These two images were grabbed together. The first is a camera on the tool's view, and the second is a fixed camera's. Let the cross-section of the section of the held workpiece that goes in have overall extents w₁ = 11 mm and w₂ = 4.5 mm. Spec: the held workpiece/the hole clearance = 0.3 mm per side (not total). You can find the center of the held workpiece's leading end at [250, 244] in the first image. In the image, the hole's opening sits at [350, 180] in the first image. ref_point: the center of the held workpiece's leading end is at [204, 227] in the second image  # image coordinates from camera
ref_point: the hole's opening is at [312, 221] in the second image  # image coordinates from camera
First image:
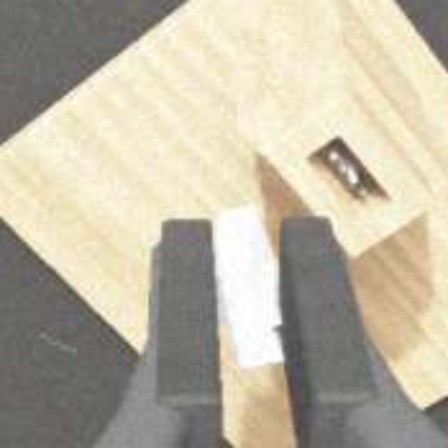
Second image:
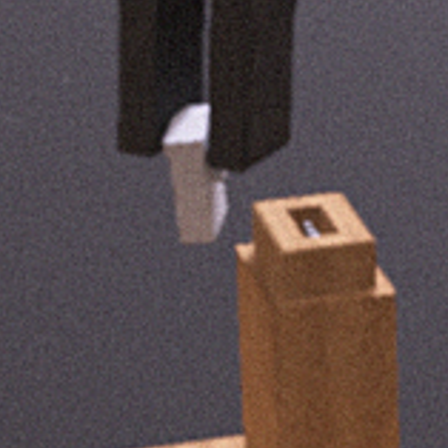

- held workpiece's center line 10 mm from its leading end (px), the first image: [246, 296]
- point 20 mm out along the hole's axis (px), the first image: [370, 277]
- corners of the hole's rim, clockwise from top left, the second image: [284, 208], [321, 204], [341, 233], [303, 238]
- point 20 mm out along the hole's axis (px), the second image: [307, 77]
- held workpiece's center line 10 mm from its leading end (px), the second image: [194, 156]
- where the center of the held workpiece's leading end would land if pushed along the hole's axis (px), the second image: [204, 232]
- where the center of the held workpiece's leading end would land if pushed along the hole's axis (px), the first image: [250, 241]

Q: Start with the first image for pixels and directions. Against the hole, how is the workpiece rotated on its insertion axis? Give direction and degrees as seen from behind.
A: Clockwise 19°

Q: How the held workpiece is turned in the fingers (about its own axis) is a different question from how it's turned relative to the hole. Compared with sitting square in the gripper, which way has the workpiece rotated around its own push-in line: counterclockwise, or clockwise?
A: It has rotated counterclockwise, by 19 degrees.

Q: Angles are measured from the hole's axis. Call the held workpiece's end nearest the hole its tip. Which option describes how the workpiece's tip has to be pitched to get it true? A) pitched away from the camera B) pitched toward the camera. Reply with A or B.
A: A

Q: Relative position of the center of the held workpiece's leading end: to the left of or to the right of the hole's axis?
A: left

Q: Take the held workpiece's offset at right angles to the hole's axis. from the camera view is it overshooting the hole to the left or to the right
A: to the left

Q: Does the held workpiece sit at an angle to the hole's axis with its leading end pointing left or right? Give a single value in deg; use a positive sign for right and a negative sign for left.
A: 4

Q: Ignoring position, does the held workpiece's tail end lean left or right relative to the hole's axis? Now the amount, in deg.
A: 4 degrees left

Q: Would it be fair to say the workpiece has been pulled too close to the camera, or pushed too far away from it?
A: pushed

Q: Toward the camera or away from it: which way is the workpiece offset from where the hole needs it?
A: Away
